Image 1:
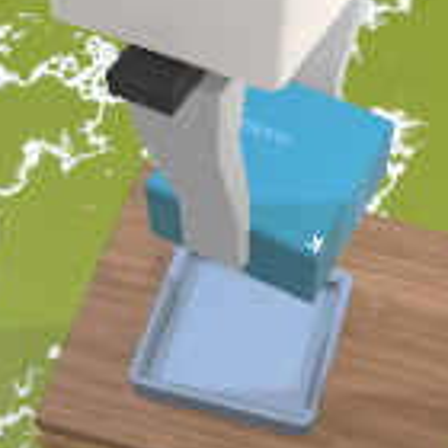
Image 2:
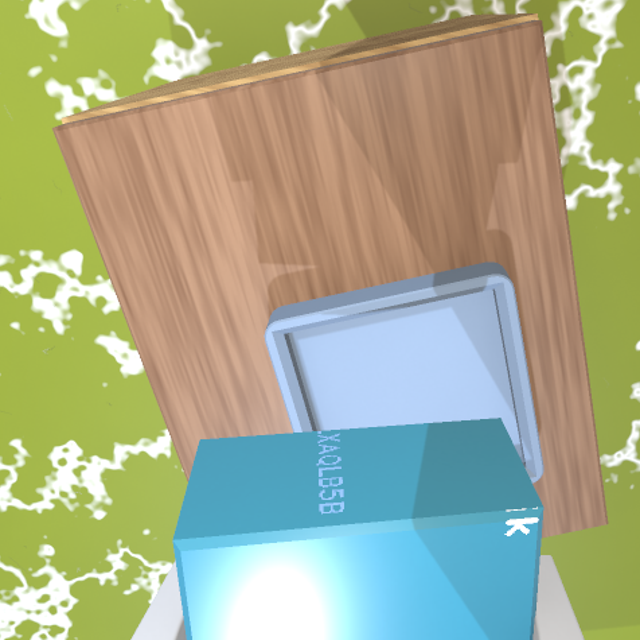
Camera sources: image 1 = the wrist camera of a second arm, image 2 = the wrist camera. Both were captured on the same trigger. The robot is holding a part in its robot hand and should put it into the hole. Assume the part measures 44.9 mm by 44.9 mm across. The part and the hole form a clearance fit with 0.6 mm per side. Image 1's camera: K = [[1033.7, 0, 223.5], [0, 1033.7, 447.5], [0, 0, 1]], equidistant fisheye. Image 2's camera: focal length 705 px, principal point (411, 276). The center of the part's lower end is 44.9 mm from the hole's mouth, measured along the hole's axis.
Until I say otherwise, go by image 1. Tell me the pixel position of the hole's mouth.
(243, 323)
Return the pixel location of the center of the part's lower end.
(271, 203)
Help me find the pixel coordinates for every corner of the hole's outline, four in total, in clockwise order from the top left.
(191, 243), (339, 279), (301, 412), (143, 371)
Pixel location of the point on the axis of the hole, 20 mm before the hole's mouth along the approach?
(244, 286)
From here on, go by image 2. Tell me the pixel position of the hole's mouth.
(411, 407)
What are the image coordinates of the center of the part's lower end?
(357, 546)
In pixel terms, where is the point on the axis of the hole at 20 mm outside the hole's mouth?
(417, 461)
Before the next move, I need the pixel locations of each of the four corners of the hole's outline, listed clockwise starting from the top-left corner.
(282, 337), (496, 291), (527, 471), (335, 512)
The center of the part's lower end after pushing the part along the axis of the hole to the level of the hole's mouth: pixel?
(360, 403)
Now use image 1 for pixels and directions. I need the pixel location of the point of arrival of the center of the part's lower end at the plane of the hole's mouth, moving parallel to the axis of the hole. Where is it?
(266, 297)
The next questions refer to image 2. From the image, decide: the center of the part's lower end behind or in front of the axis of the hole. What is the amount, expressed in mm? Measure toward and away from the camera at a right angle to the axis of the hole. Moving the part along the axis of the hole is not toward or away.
2 mm in front
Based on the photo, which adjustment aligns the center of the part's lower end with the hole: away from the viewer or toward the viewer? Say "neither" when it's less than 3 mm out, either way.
neither
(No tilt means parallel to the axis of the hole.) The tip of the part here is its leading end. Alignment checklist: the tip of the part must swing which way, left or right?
right
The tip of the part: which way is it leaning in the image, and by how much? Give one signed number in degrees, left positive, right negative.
4°
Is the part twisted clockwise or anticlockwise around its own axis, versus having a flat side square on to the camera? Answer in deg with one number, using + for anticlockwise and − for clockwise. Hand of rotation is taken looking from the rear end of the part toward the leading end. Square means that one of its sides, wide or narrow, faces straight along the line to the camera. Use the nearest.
-3
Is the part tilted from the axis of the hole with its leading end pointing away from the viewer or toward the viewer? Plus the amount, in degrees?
1 degree away
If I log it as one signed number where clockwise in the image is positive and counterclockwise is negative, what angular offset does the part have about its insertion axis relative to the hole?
12°
